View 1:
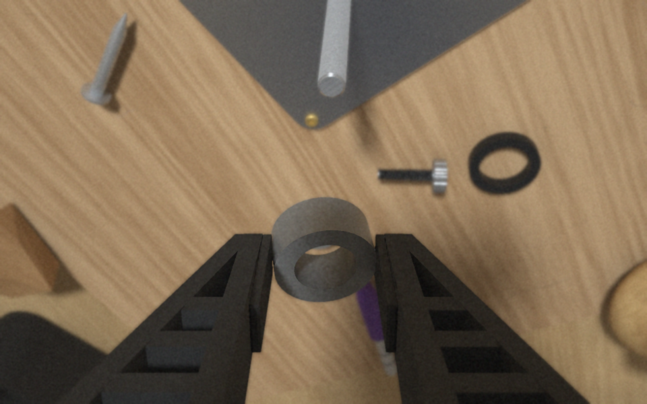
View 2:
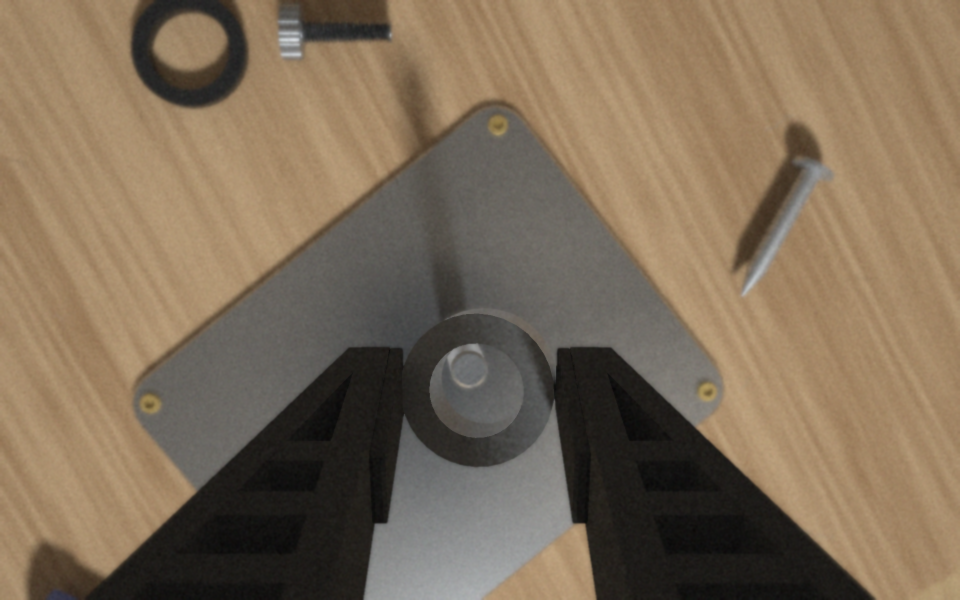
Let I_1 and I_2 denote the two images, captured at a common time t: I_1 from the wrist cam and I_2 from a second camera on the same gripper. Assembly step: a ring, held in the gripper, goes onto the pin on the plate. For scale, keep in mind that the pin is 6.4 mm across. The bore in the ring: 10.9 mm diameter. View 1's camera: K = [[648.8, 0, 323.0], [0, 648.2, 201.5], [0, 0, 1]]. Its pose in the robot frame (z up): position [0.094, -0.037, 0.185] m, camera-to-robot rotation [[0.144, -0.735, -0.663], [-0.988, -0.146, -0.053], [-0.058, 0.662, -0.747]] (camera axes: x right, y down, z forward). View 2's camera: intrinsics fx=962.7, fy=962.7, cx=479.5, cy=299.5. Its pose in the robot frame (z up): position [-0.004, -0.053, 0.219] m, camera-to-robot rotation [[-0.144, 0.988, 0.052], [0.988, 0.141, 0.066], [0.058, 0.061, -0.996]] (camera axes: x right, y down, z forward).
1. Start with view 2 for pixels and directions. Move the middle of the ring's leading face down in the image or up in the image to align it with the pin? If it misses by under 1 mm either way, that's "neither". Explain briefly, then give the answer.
Leading end at [485, 379], pin at [469, 369]
Gap along the axis ≈ 42.8 mm
Pushed straight on, it lands at [469, 343]
Its miss has a component of 26.5 px up in the image
Scale that way ≈ 5.91 px/mm
Offset = 26.5 / 5.91 = 4.5 mm
Final answer: down

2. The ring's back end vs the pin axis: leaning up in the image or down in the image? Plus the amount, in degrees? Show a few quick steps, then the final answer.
Leading end at [485, 379]
10 mm back along its center line: [474, 392]
If it were straight, that would be at [490, 392]
The difference has a component of 0.7 px down in the image
At about 8.74 px/mm, that's 0.7 / 8.74 = 0.1 mm
Its back end leans asin(0.1 / 10) = 1° that way, so its leading end points up in the image
Final answer: down, 1°

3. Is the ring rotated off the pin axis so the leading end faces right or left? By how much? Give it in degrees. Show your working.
Leading end at [485, 379]
10 mm back along its center line: [474, 392]
If it were straight, that would be at [490, 392]
The difference has a component of 15.9 px left
At about 8.8 px/mm, that's 15.9 / 8.8 = 1.8 mm
Its back end leans asin(1.8 / 10) = 10° that way, so its leading end points right
Final answer: right, 10°
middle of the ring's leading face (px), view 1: [319, 233]
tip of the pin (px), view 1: [331, 86]
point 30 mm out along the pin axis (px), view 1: [323, 169]
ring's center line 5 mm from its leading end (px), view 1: [323, 252]
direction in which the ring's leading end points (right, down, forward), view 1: [-0.12, -0.65, 0.75]
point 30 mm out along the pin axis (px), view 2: [479, 398]
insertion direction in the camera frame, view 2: [-0.06, -0.06, 1.00]
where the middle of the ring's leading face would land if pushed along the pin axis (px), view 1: [331, 103]
